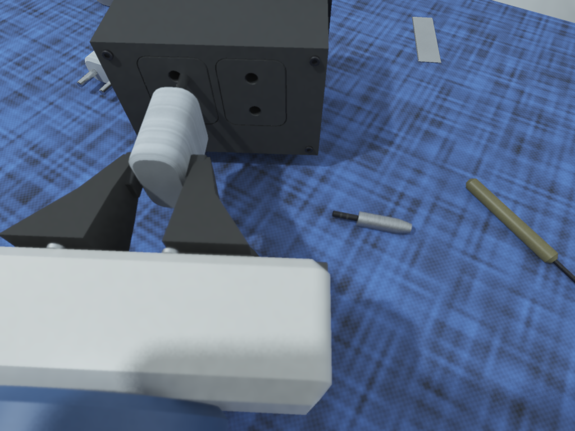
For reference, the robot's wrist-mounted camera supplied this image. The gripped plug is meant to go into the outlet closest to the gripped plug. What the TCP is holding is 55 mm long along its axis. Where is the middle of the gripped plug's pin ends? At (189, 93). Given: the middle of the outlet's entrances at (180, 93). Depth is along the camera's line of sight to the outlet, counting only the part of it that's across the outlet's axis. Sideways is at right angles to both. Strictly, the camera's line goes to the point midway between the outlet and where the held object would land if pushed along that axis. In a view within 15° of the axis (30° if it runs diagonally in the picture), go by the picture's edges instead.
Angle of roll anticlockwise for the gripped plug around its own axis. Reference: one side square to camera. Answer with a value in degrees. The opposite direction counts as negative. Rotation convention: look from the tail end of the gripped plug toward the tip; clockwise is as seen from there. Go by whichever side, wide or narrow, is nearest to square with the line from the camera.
25

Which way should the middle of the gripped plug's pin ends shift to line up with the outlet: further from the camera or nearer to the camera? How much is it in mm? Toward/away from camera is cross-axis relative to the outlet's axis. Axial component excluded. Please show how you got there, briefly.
Tip at (189, 93), outlet at (180, 93)
Gap along the axis ≈ 0.1 mm
Pushed straight in, it lands at (189, 93)
Its miss has a component of 3.4 px nearer to the camera
Scale that way ≈ 1.57 px/mm
Offset = 3.4 / 1.57 = 2.2 mm
Final answer: 2.2 mm further

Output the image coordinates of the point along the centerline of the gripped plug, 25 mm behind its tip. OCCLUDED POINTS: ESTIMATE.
(178, 131)

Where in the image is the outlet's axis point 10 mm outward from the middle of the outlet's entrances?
(176, 107)

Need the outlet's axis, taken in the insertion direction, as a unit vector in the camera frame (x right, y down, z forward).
[0.04, -0.84, 0.53]

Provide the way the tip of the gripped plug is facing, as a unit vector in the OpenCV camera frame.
[0.04, -0.84, 0.53]

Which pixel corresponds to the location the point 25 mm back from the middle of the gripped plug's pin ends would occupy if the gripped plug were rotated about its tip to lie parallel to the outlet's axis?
(178, 131)
